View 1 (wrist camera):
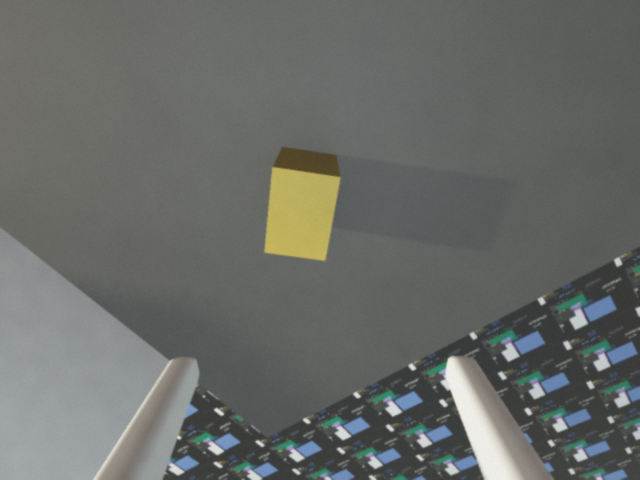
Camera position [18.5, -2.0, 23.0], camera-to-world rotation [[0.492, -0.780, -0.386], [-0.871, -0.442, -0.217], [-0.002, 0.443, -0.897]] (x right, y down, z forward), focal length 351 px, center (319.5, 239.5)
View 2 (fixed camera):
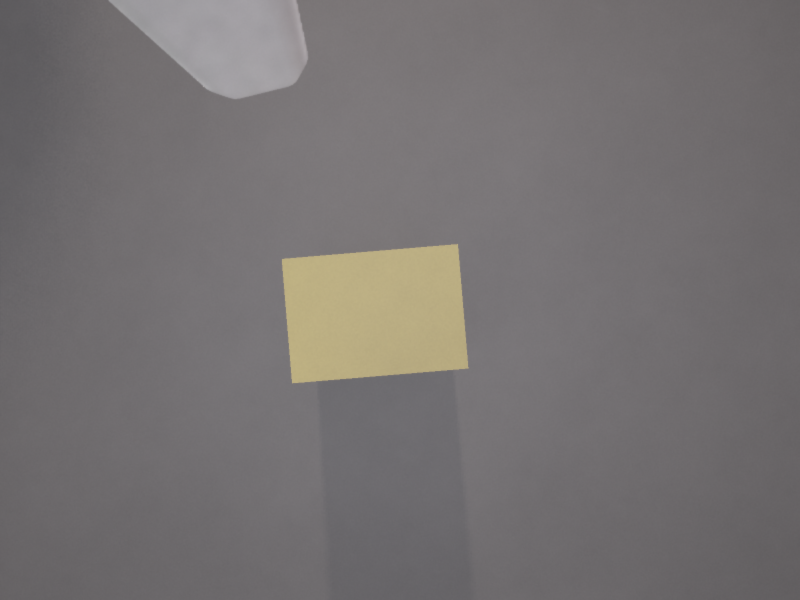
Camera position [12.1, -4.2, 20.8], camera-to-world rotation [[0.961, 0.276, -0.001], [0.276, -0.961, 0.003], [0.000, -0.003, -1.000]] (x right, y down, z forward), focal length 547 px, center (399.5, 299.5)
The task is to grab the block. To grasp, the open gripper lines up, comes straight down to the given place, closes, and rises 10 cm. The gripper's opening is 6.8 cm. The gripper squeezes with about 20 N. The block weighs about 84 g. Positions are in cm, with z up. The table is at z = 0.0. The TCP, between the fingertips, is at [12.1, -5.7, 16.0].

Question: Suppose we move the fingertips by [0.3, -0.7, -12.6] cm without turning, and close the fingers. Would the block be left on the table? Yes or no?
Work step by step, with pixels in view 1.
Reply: Open fingertips: [276, 205] and [390, 204]
Their height above the table: 3.3 cm
Way in: a finger hits the block at [270, 210].
Answer: Yes

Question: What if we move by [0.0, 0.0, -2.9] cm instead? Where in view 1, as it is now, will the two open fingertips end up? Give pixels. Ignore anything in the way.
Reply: [223, 303] and [419, 302]

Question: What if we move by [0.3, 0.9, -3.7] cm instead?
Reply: [209, 273] and [399, 272]

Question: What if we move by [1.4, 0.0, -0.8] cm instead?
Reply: [224, 313] and [468, 311]

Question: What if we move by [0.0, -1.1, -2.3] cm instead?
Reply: [249, 326] and [450, 325]

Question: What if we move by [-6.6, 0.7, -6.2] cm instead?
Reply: [176, 350] and [312, 349]

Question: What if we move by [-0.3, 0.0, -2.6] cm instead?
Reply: [218, 313] and [416, 312]
